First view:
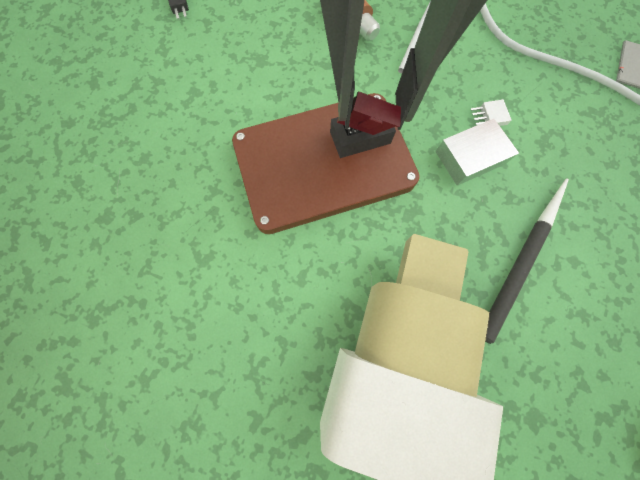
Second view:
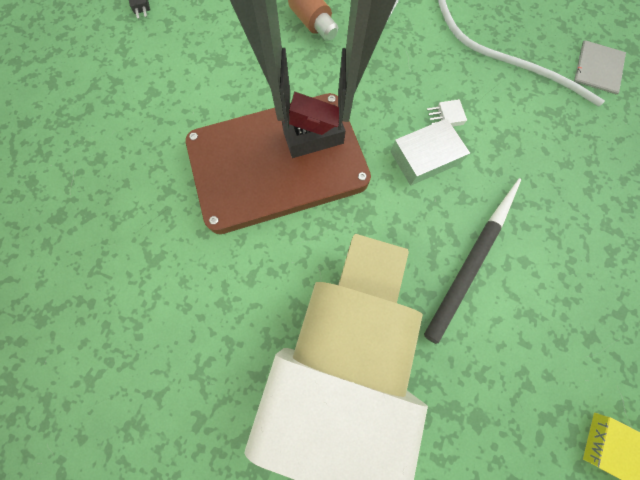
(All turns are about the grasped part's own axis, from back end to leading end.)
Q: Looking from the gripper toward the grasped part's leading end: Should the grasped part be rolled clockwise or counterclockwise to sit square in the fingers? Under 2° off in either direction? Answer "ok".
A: counterclockwise
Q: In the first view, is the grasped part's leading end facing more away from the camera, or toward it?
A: away
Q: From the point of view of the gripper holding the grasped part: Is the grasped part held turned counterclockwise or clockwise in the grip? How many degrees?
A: 15° clockwise
